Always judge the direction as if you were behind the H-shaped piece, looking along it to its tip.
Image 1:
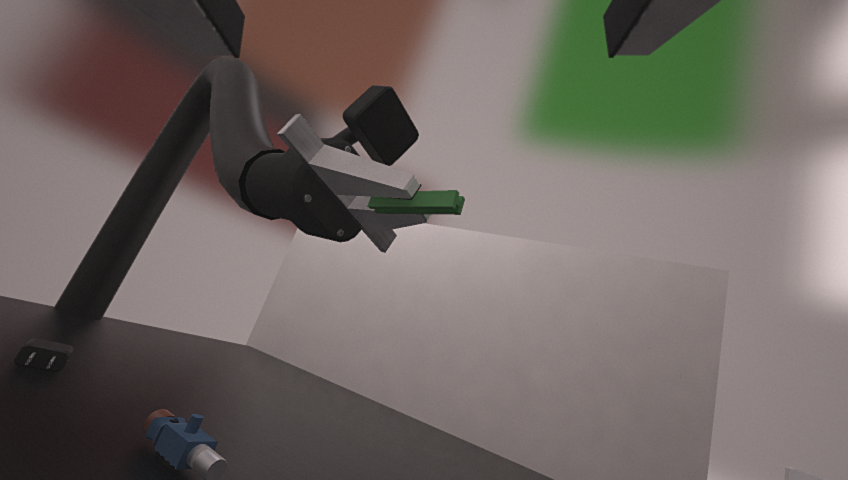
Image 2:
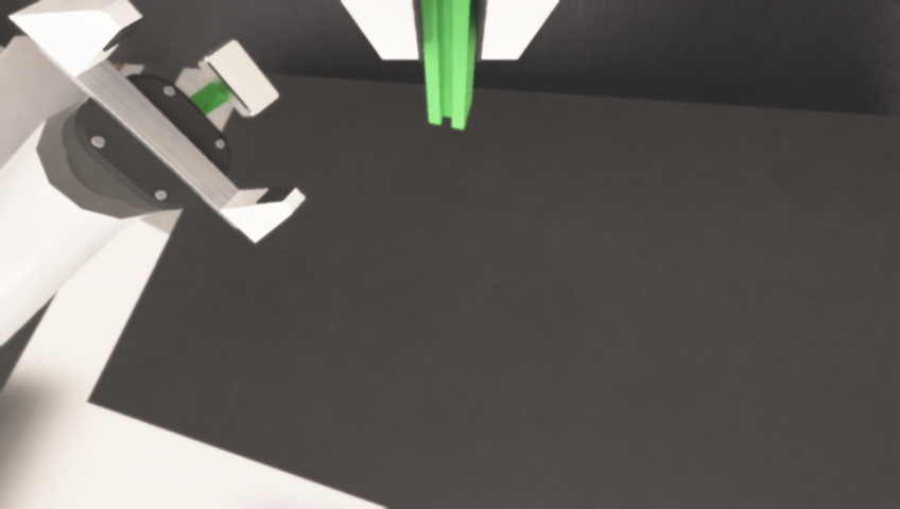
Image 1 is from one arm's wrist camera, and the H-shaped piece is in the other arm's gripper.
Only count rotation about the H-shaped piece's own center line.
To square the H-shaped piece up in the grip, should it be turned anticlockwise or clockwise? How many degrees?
Anticlockwise, 14°
